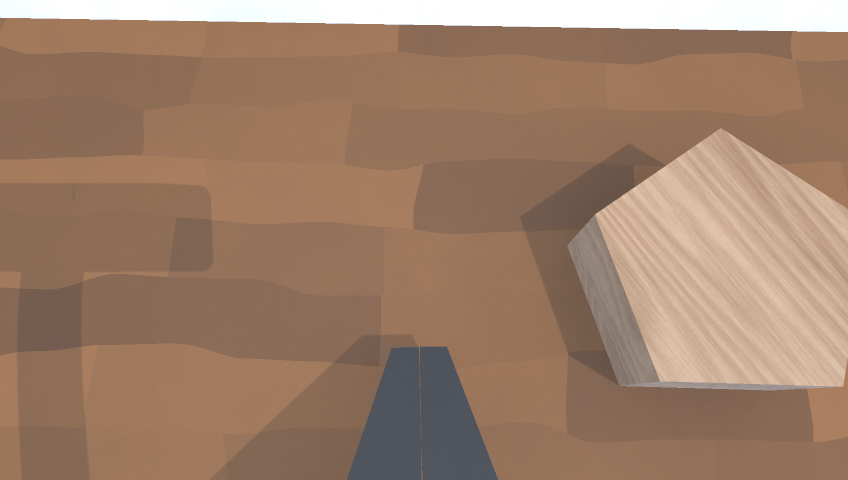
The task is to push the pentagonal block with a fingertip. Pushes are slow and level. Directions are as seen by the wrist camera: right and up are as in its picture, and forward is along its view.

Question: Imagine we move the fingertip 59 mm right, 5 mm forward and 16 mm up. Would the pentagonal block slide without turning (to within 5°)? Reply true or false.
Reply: true
